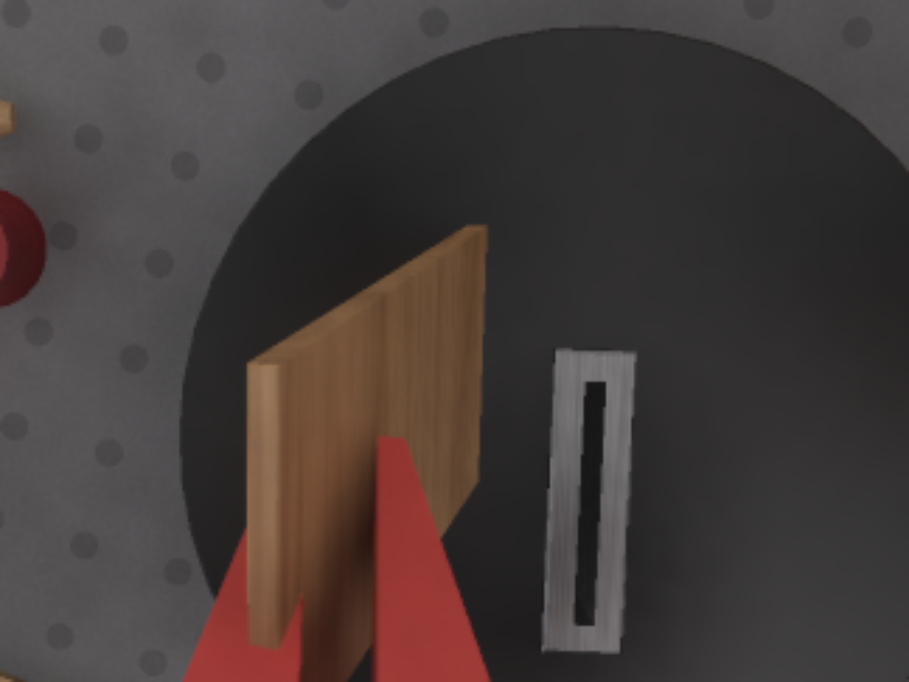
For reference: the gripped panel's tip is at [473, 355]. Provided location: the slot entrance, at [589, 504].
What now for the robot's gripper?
Swing the gripped panel's tail end 15° to the right and 7° toward the top of the picture, pivoting on its leading end. Shift the gripped panel 15 mm to the right and 19 mm toward the bottom of the picture. Then guide it straight in.
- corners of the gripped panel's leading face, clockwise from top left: [467, 225], [487, 226], [478, 480], [459, 479]
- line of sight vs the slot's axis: 14°
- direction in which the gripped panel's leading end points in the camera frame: [0.28, -0.23, 0.93]
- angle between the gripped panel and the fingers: 34°
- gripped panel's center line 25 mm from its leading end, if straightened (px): [493, 376]
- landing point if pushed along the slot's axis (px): [467, 349]
